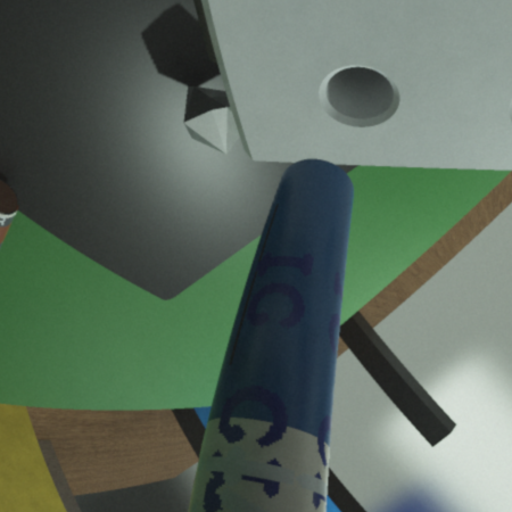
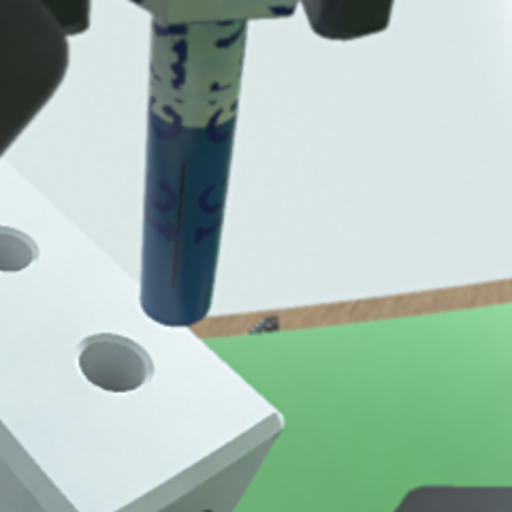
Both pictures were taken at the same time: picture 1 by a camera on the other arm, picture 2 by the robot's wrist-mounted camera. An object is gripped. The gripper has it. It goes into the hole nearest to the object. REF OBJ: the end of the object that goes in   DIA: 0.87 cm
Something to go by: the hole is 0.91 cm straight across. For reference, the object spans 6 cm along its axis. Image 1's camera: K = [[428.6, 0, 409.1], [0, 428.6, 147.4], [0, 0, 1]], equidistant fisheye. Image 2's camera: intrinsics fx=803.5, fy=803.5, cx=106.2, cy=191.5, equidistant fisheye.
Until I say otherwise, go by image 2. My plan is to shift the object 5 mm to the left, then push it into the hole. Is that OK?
Not yet. Swing the object's back end 10 degrees to the right and 12 degrees away from the viewer, pivoting on its tip. Then make that move, and push it straight in.
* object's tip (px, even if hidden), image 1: (317, 186)
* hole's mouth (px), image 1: (359, 98)
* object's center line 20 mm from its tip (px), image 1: (286, 330)
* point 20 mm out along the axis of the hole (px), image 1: (343, 228)
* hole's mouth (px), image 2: (114, 362)
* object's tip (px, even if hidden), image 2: (175, 302)
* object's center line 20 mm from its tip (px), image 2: (186, 177)
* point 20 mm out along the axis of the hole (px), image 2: (153, 243)
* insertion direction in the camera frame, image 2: [-0.22, 0.81, 0.54]
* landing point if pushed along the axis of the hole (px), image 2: (148, 374)
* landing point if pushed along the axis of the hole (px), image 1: (331, 111)

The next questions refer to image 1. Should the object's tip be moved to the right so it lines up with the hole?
yes

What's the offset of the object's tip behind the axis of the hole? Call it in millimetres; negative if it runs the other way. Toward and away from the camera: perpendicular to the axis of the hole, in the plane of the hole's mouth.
3
